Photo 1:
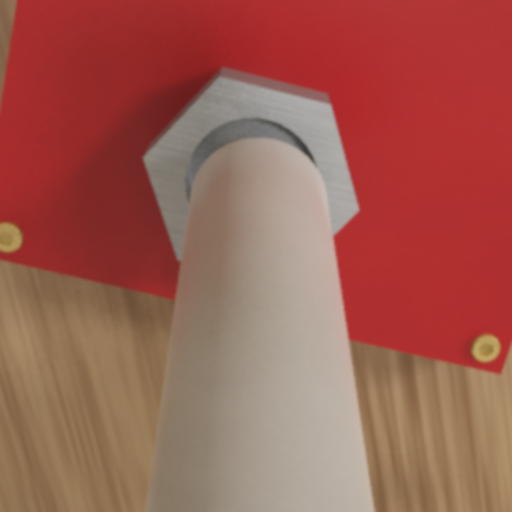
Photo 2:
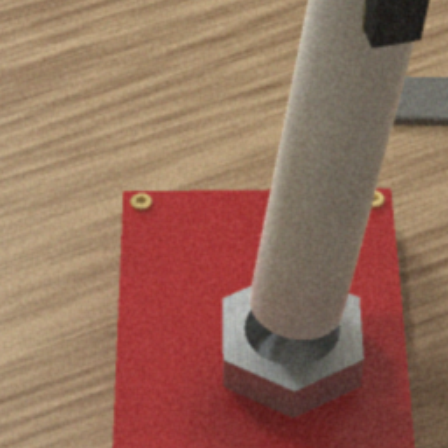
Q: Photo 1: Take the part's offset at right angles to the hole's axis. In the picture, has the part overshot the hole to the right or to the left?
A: It has overshot to the right.
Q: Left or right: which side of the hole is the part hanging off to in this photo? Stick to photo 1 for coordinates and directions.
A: right
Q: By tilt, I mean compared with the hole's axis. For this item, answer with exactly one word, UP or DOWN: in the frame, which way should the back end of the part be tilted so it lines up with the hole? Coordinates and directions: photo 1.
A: UP
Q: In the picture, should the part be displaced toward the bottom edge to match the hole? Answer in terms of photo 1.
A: No
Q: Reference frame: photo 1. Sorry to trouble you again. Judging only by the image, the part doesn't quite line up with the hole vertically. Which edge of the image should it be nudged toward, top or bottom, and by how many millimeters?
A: Top, 1 mm
